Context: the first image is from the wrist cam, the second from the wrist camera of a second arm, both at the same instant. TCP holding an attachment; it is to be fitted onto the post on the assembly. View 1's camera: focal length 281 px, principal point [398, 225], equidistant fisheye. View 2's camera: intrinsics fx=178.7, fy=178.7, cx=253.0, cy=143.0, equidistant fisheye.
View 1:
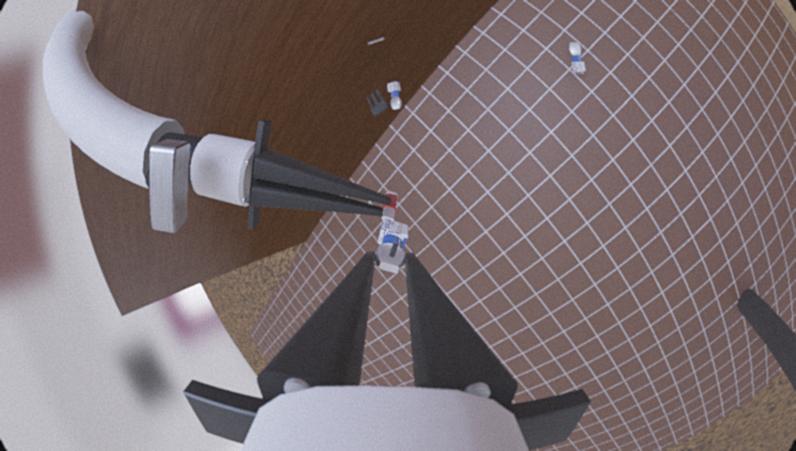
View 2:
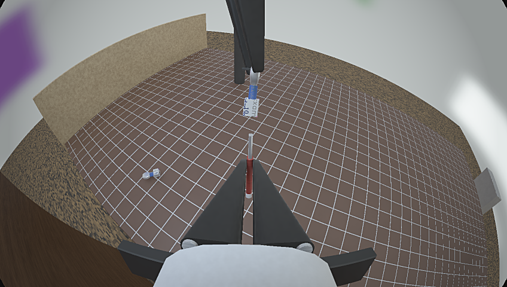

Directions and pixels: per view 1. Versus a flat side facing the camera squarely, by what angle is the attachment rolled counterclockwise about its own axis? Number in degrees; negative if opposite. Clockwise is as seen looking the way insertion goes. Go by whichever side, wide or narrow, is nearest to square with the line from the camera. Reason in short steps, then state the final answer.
Across its leading end, its midline runs from [382, 225] to [405, 232]
Square to the camera, that would run from [381, 227] to [406, 230]
So it's rolled about 10° clockwise
Final answer: -10

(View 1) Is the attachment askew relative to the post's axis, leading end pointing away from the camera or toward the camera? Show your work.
If it were straight, the attachment would be seen about 24° from end-on
It's seen about 28° from end-on
Its tail end leans 28 - 24 = 4° away from the camera, so its leading end points toward the camera
Final answer: Toward

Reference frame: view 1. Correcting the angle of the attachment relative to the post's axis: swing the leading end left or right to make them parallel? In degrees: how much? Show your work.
Leading end at [394, 228]
30 mm back along its center line: [391, 250]
If it were straight, that would be at [392, 247]
The difference has a component of 0.6 px left
At about 1.55 px/mm, that's 0.6 / 1.55 = 0.4 mm
Its tail end leans asin(0.4 / 30) = 1° that way, so its leading end points right
Final answer: Left, 1°

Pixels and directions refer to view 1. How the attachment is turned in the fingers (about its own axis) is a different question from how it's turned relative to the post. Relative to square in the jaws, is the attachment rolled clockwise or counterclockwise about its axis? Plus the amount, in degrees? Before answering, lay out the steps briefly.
Across its leading end, its midline runs from [382, 225] to [405, 232]
Square in the fingers, that would run from [381, 228] to [406, 229]
So it's rolled about 15° clockwise
Final answer: Clockwise, 15°

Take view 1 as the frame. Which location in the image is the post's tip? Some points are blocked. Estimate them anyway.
[387, 219]

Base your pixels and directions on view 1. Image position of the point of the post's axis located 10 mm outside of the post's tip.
[387, 224]

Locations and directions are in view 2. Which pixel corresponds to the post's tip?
[250, 134]

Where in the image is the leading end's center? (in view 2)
[250, 114]

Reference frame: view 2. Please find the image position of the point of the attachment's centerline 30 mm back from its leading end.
[254, 82]

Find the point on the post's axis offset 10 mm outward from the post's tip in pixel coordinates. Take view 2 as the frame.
[251, 124]

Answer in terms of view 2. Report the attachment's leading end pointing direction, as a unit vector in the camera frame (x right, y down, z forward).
[-0.11, 0.94, 0.32]

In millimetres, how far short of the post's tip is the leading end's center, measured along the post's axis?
17.6 mm

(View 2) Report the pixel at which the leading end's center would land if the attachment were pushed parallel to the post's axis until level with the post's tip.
[249, 133]

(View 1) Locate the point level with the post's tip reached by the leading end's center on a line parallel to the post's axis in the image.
[394, 220]
